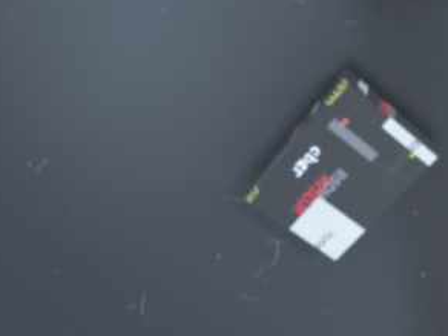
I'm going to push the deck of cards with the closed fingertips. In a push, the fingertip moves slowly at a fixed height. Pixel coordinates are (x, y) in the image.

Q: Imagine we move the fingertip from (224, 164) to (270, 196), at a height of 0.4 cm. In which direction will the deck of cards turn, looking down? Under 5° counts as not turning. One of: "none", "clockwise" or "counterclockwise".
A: counterclockwise

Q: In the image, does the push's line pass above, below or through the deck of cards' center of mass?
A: Below it

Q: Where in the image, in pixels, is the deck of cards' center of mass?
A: (339, 171)

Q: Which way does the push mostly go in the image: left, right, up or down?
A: right
